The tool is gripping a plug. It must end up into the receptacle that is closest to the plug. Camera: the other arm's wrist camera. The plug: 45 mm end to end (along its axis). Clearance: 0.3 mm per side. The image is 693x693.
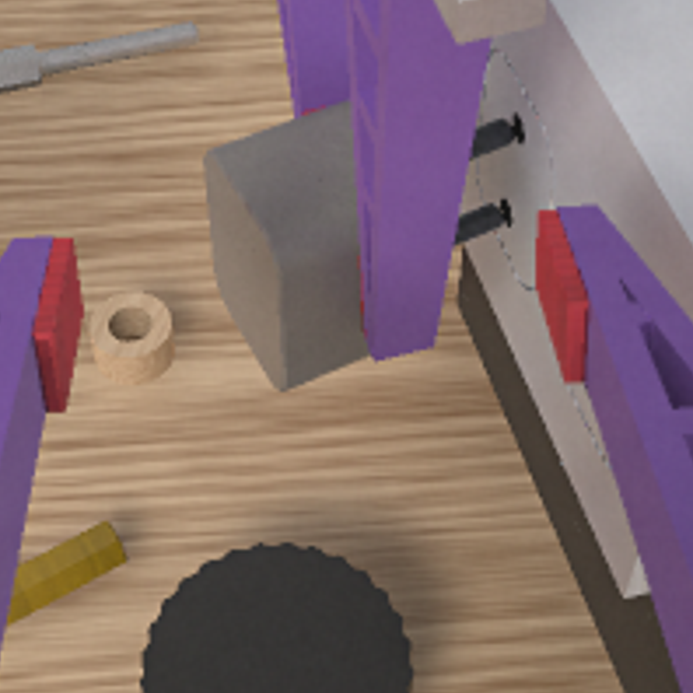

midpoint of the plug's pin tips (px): (503, 173)
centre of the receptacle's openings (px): (512, 171)
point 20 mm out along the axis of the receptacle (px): (389, 197)
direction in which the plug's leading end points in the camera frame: [0.90, -0.34, 0.28]
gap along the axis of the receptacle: 1 mm
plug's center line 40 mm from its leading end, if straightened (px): (254, 225)
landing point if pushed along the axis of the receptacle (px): (511, 171)

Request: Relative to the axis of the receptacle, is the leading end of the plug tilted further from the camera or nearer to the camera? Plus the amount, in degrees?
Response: further, 7°

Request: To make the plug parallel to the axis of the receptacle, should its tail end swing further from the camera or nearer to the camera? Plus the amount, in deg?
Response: further, 7°

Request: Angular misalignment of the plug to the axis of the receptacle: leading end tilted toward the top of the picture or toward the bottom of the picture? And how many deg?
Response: up, 9°

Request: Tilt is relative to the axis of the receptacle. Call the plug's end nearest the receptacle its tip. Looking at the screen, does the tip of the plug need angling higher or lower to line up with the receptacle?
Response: Lower
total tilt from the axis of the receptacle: 11°
